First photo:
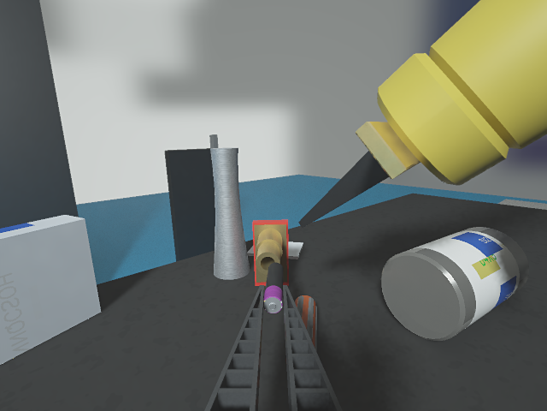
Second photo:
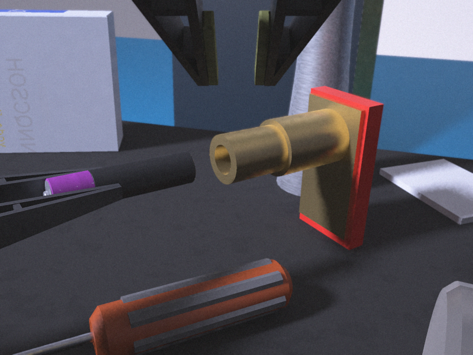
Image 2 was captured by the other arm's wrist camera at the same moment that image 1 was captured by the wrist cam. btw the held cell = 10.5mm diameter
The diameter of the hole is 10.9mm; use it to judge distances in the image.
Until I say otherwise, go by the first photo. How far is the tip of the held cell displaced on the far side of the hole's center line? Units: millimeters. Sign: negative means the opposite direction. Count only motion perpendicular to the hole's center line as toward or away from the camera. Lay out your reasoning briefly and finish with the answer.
The first photo: tip at (275,269), hole at (267,263)
The second photo: tip at (189,166), hole at (222,159)
Let g be the gap along the axis, d the offset away from the first photo's camera, and s the offset to the right in the first photo
s ≈ 6.0 mm
In the first photo it looks 3.3 mm out along the axis: 0.41 g + 0.91 d - 0.03 s = 3.3
In the second photo it looks 11.2 mm out along the axis: 0.87 g + 0.26 d - 0.42 s = 11.2
Solving: g = 16.9 mm, d = -3.8 mm
=> -3.8

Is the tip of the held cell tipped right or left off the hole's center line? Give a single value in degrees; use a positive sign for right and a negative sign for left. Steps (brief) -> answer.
Tip at (275,269)
30 mm back along its center line: (273,291)
If it were straight, that would be at (275,291)
The difference has a component of 1.2 px left
At about 1.71 px/mm, that's 1.2 / 1.71 = 0.7 mm
Its back end leans asin(0.7 / 30) = 1° that way, so its tip points right
=> +1
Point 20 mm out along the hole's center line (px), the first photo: (266,275)
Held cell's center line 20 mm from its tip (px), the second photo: (130,179)
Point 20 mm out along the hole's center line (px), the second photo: (172,171)
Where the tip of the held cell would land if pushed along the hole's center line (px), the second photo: (232,157)
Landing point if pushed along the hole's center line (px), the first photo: (276,259)

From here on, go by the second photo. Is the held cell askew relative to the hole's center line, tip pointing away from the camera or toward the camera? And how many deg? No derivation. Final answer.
1° toward
